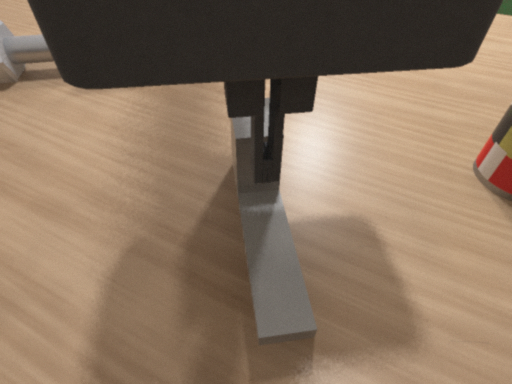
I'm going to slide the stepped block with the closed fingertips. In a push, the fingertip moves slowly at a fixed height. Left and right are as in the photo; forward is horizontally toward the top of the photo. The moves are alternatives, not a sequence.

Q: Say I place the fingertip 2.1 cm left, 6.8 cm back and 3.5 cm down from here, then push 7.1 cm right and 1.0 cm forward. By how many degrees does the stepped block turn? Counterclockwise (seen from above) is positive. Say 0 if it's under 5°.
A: 35

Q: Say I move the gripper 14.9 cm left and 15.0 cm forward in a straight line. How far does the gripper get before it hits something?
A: About 1.3 cm

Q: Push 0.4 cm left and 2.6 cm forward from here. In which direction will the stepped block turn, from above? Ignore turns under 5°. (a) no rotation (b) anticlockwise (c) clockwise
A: a

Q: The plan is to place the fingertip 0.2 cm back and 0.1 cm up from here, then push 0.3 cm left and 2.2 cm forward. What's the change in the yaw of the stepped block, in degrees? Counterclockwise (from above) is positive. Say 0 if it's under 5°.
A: 0

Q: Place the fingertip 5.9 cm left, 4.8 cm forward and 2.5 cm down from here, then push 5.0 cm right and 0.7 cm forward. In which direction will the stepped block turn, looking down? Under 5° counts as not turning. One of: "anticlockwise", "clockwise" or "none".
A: clockwise

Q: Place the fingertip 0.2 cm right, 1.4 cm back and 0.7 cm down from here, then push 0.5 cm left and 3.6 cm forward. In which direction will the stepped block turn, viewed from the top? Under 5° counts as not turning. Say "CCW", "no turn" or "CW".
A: no turn

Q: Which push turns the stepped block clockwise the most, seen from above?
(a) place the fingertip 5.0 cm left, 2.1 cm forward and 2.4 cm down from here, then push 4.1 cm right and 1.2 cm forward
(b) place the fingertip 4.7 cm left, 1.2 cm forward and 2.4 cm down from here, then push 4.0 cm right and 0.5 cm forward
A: (a)
